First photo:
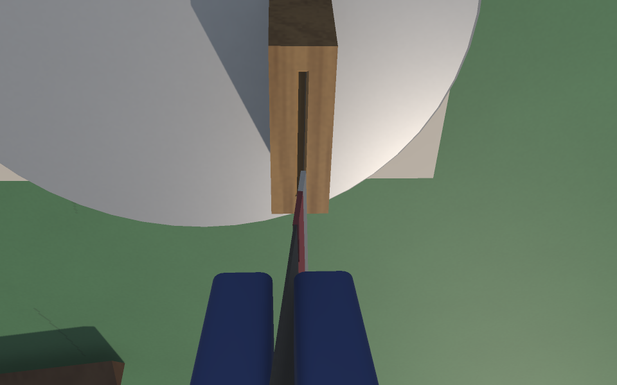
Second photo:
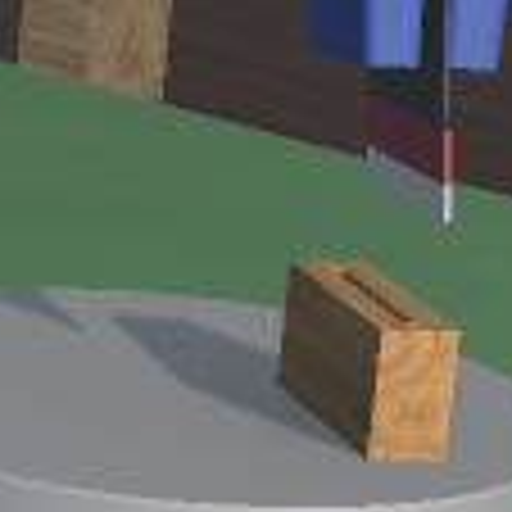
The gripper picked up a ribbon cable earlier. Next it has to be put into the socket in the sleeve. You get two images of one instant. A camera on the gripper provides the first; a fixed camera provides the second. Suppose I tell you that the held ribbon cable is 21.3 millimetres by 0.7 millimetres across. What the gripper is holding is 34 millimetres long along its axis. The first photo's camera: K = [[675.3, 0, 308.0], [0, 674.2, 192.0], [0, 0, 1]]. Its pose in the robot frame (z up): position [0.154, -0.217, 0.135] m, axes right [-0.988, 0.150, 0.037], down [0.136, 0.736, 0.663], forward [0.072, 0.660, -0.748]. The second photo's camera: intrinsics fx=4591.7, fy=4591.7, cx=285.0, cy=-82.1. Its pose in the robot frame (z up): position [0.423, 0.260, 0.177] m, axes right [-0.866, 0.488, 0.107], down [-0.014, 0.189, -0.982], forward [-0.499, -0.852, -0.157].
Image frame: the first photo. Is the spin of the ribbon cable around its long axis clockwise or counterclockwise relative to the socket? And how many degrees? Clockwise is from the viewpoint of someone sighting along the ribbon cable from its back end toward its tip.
Counterclockwise, 2 degrees

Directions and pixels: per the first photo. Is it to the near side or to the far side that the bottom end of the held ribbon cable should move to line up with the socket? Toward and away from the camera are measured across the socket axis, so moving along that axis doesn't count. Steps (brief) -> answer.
The first photo: tip at (304, 232), socket at (301, 138)
The second photo: tip at (408, 201), socket at (372, 294)
Let g be the gap along the axis, d the offset away from the first photo's camera, and s the offset to the right in the first photo
s ≈ -0.1 mm
In the first photo it looks 12.7 mm out along the axis: 0.6 g + 0.8 d = 12.7
In the second photo it looks 10.5 mm out along the axis: 0.97 g - 0.21 d + 0.1 s = 10.5
Solving: g = 12.3 mm, d = 6.7 mm
So: Near side

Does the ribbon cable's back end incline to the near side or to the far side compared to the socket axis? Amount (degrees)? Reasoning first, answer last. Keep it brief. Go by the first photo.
Tip at (304, 232)
20 mm back along its center line: (288, 353)
If it were straight, that would be at (310, 356)
The difference has a component of 2.7 px to the near side
At about 5.17 px/mm, that's 2.7 / 5.17 = 0.5 mm
Its back end leans asin(0.5 / 20) = 1° that way, so its tip points to the far side
So: Near side, 1 degree

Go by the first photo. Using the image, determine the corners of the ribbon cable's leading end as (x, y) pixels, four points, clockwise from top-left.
(300, 172), (306, 172), (308, 283), (303, 283)

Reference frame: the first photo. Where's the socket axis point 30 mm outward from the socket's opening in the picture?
(309, 302)

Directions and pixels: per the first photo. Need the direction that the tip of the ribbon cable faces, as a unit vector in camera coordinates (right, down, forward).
[0.09, -0.64, 0.76]

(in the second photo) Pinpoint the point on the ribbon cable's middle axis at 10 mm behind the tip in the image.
(407, 111)

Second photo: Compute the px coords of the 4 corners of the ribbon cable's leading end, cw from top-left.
(369, 180), (374, 180), (449, 222), (444, 222)

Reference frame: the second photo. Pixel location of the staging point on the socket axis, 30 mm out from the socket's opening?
(402, 28)

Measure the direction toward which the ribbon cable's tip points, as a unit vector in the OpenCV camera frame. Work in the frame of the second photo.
[0.02, 0.98, 0.18]

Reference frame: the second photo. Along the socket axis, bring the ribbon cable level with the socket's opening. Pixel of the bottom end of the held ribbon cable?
(396, 310)

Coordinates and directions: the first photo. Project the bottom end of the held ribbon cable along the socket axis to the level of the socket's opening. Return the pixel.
(302, 174)
